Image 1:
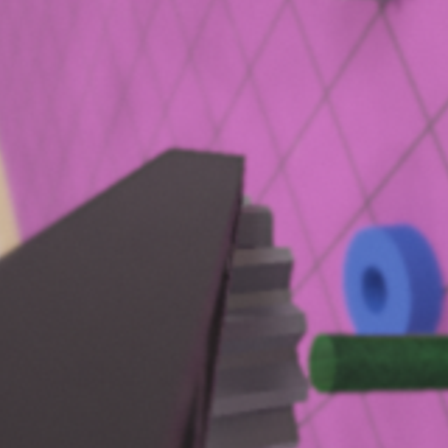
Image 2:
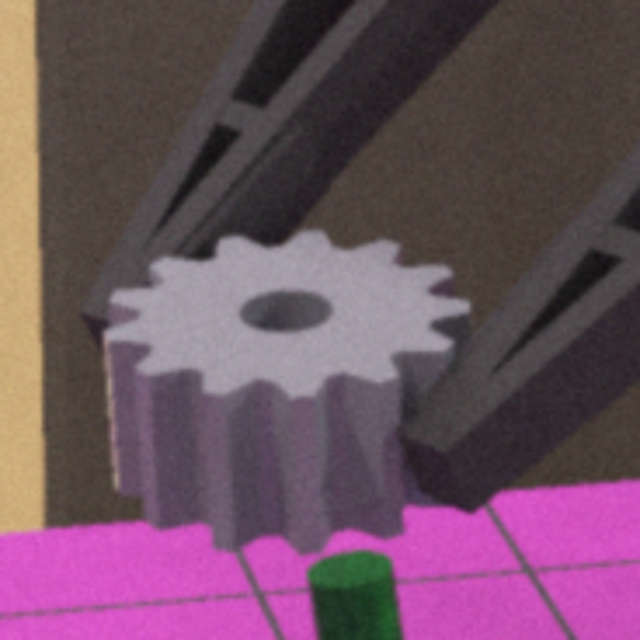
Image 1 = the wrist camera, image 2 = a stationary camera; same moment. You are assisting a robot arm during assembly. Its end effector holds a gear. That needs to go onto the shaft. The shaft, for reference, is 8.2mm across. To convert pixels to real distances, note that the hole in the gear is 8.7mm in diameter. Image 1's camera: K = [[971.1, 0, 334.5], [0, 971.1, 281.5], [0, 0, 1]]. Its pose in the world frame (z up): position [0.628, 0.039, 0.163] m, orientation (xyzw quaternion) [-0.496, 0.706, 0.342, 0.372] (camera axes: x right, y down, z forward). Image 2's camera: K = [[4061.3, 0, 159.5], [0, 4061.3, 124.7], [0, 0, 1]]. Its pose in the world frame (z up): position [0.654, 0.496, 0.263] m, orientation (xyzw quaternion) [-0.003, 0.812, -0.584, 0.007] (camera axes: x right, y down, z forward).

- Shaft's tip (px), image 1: (320, 363)
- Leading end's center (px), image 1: (258, 329)
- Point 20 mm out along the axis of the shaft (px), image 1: (173, 364)
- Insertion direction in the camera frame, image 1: [0.88, 0.03, 0.47]
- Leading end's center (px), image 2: (294, 464)
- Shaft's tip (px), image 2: (349, 568)
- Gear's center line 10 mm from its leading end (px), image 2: (289, 369)
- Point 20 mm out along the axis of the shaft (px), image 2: (318, 369)
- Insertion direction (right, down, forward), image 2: [0.15, 0.94, 0.30]
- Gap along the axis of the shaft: 9.8 mm
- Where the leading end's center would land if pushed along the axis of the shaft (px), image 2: (309, 560)
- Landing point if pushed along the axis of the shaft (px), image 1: (328, 330)
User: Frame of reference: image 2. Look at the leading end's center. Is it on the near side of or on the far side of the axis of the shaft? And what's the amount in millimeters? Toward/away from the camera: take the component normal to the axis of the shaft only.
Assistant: 3.2 mm to the far side
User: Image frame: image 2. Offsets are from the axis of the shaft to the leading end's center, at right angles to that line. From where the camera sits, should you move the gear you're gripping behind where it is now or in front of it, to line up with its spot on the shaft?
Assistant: In front
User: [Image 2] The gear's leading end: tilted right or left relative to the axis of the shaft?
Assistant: Left
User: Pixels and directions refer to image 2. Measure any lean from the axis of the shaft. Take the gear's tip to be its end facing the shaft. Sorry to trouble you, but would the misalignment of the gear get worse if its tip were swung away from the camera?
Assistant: Yes
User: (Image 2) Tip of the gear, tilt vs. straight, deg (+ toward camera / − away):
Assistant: -7°
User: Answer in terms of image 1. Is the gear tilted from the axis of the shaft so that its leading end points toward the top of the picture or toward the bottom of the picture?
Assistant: Up
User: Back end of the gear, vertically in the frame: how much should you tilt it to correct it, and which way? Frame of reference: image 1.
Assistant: 7°, up
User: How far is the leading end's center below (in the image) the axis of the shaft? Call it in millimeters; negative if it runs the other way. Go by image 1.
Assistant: -4.3
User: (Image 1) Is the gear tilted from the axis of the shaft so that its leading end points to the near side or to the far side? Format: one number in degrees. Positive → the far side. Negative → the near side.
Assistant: -5
